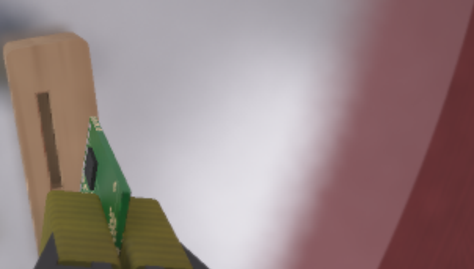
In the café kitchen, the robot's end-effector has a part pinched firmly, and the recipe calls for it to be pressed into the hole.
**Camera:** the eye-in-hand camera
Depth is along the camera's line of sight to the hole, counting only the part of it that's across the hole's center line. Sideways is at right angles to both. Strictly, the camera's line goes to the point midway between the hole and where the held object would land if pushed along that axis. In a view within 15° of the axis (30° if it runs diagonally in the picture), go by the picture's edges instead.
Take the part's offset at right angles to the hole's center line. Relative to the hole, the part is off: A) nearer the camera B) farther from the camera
A

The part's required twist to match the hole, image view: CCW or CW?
CCW

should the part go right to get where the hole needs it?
no

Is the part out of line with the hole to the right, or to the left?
right

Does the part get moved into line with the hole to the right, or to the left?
left

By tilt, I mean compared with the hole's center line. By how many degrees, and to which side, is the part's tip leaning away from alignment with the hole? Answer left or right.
4.4 degrees, right

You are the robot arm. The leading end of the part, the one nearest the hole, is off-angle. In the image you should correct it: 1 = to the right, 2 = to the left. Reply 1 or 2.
2

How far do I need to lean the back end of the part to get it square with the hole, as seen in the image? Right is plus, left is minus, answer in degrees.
4.4°
